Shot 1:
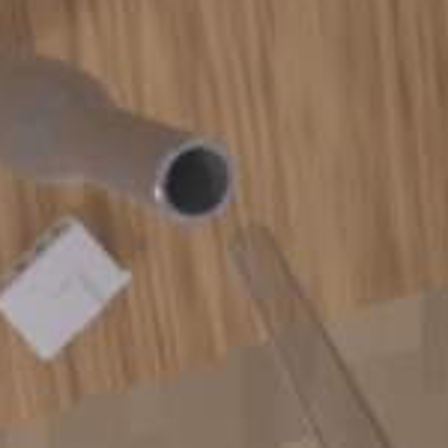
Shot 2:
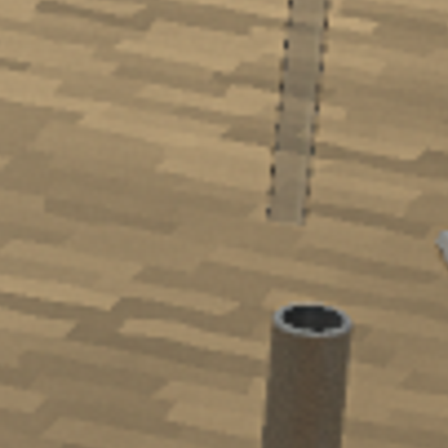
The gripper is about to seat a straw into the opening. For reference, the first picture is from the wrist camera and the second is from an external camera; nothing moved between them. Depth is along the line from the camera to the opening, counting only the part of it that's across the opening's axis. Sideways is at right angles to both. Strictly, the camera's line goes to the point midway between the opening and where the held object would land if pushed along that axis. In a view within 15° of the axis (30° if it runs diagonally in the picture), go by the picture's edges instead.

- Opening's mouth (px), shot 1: (197, 181)
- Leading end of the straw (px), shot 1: (251, 246)
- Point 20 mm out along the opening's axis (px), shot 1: (271, 211)
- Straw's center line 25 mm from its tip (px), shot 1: (287, 316)
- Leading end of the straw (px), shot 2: (286, 223)
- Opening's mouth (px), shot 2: (312, 318)
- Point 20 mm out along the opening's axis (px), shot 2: (323, 204)
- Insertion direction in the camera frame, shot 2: [-0.10, 0.90, 0.42]
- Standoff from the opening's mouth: 15 mm
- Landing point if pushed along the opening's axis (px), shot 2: (278, 311)
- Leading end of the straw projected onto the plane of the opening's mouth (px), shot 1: (196, 221)
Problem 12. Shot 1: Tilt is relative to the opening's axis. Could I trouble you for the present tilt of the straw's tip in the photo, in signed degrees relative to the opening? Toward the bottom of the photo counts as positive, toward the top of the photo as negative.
-13°
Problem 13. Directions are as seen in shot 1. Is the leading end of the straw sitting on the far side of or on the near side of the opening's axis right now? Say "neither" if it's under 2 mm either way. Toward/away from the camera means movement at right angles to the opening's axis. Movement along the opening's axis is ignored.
Far side
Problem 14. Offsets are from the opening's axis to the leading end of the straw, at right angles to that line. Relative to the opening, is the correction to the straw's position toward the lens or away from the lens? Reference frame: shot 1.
Toward the lens
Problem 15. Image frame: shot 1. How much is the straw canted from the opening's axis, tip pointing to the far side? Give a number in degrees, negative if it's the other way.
+16
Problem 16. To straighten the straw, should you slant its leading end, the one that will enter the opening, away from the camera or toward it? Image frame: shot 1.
toward
